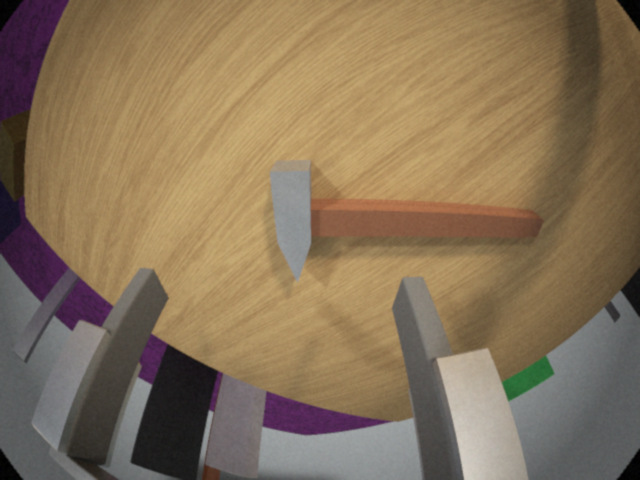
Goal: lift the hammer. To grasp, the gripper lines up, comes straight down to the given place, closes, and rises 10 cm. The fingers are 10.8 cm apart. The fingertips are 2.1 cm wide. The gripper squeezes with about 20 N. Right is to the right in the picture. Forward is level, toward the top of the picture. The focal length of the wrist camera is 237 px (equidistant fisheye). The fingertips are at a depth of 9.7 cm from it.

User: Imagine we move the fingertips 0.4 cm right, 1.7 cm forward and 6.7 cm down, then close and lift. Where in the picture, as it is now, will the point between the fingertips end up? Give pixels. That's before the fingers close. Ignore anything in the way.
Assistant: [291, 187]

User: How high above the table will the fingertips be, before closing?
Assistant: 1.5 cm

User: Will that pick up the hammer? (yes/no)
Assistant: yes

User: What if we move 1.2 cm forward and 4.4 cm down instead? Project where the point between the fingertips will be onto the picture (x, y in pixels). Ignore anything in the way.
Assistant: [279, 213]

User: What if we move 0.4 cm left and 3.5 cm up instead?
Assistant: [242, 366]
